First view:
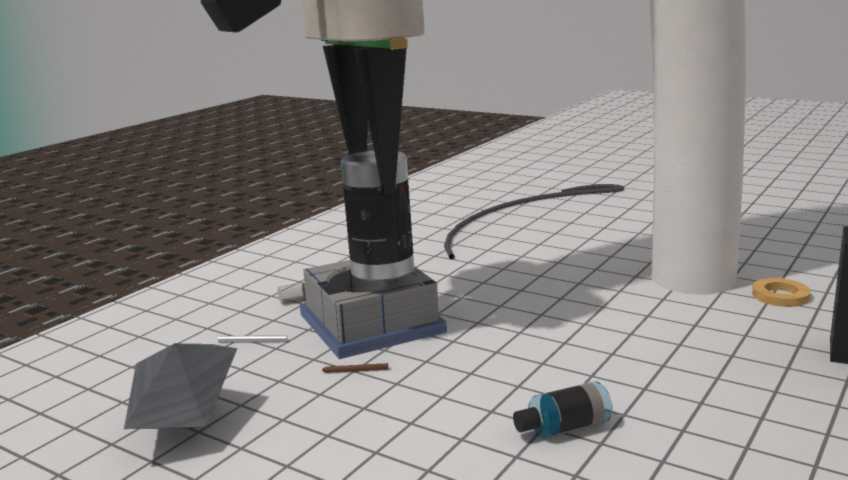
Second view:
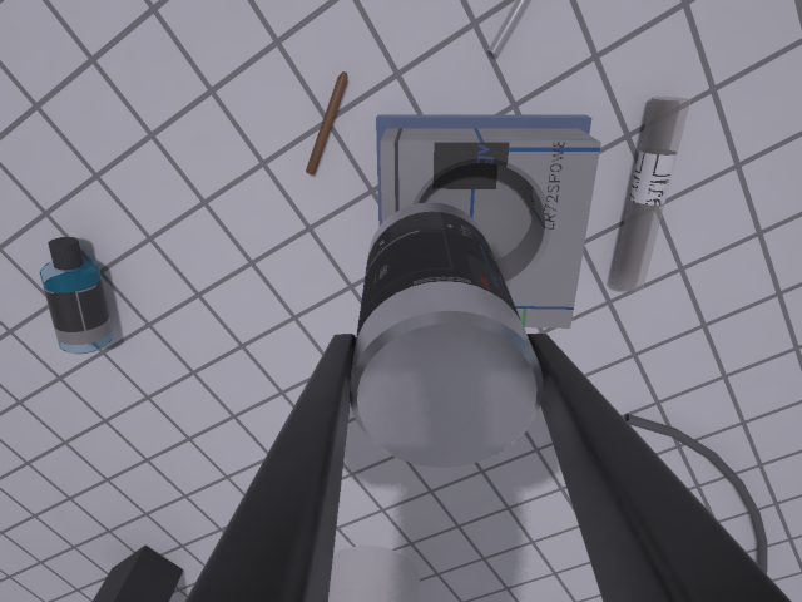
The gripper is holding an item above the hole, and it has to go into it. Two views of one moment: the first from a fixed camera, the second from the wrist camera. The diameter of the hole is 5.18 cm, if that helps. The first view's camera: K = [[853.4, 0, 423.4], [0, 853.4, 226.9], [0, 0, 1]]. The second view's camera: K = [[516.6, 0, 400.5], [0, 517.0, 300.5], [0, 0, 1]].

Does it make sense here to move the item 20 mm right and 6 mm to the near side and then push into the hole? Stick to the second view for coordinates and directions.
Not yet. Swing the item's tail end 3 degrees left, pivoting on its leading end. Then make that move, and guide it straight in.
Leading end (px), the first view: [382, 271]
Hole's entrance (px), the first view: [363, 277]
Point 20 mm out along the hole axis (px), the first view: [361, 252]
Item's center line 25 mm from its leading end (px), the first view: [380, 238]
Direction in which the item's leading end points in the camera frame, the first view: [0.06, 0.96, 0.27]
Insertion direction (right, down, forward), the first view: [0.04, 0.95, 0.32]
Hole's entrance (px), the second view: [478, 231]
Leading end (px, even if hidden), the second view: [428, 259]
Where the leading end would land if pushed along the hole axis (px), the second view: [428, 250]
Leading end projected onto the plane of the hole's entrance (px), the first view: [383, 283]
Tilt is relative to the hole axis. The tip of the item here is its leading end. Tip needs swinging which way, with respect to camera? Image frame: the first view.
Away from the camera.
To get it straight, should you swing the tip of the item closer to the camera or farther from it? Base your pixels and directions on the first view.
farther
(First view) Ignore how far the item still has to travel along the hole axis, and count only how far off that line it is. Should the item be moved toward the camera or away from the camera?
away from the camera
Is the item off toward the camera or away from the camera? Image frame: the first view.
toward the camera
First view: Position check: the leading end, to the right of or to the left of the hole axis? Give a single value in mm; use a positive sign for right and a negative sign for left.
15
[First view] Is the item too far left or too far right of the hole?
right
